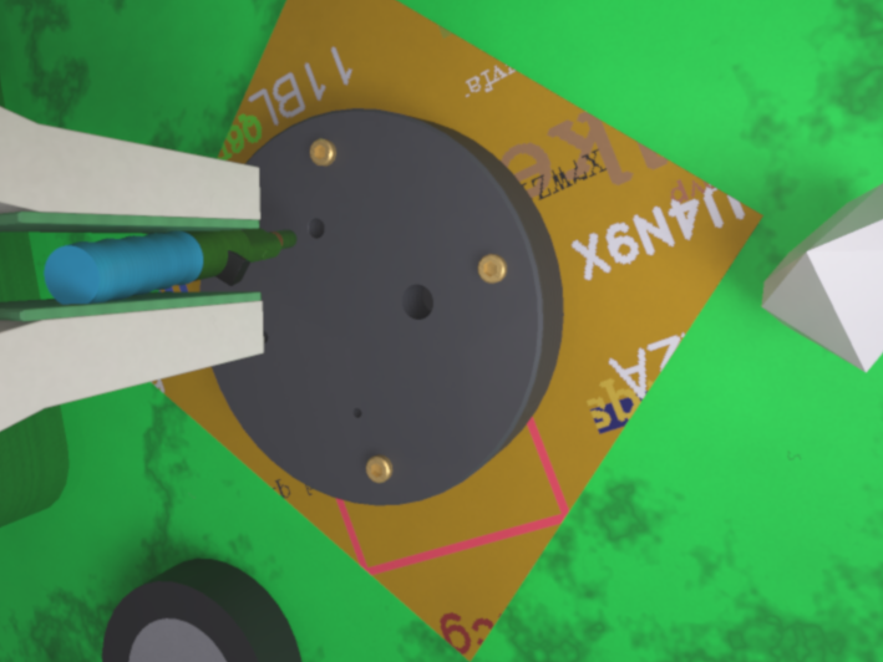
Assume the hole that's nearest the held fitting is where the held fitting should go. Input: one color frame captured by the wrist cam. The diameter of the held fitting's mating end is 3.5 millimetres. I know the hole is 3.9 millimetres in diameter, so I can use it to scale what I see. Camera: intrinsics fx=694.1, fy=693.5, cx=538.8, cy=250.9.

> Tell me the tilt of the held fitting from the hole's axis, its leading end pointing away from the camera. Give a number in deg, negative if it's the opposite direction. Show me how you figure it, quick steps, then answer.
If it were straight, the held fitting would be seen about 39° from end-on
It's seen about 29° from end-on
Its tail end leans 39 - 29 = 10° towards the camera, so its leading end points away from the camera
Answer: +10

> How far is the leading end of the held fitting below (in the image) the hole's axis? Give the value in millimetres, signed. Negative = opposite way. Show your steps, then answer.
Leading end at [288, 238], hole at [316, 228]
Gap along the axis ≈ 7.6 mm
Pushed straight in, it lands at [314, 237]
Its miss has a component of 8.7 px down in the image
Scale that way ≈ 5.1 px/mm
Offset = 8.7 / 5.1 = 1.7 mm
Answer: +1.7

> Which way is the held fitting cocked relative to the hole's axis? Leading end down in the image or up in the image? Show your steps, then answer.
Leading end at [288, 238]
30 mm back along its center line: [181, 257]
If it were straight, that would be at [149, 246]
The difference has a component of 12.0 px down in the image
At about 6.93 px/mm, that's 12.0 / 6.93 = 1.7 mm
Its tail end leans asin(1.7 / 30) = 3° that way, so its leading end points up in the image
Answer: Up

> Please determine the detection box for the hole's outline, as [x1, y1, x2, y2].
[307, 218, 324, 238]

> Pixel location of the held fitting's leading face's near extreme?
[297, 238]

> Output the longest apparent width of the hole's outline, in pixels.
20

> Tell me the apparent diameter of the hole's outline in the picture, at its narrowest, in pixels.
17

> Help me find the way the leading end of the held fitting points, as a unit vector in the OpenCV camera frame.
[0.16, -0.11, 0.98]
